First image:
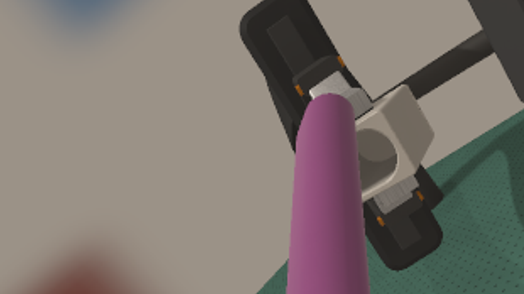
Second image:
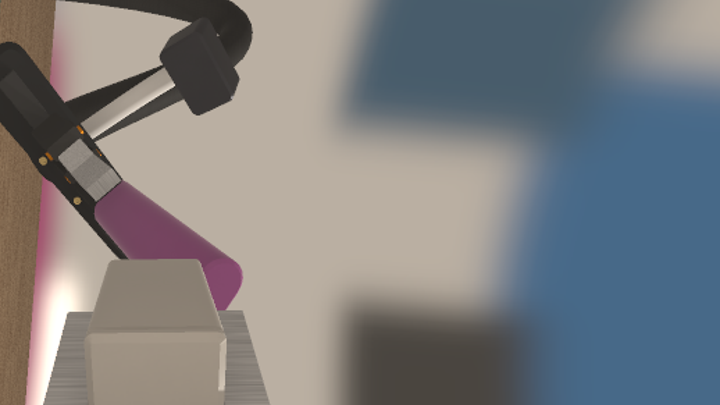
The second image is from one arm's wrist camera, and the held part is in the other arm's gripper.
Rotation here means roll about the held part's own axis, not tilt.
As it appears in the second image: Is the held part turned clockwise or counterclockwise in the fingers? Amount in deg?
Counterclockwise, 20 degrees

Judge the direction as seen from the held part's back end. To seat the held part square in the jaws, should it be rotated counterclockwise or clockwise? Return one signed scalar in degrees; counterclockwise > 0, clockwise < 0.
20

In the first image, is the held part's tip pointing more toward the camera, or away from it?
Away

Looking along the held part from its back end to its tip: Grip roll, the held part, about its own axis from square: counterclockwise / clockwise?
Clockwise
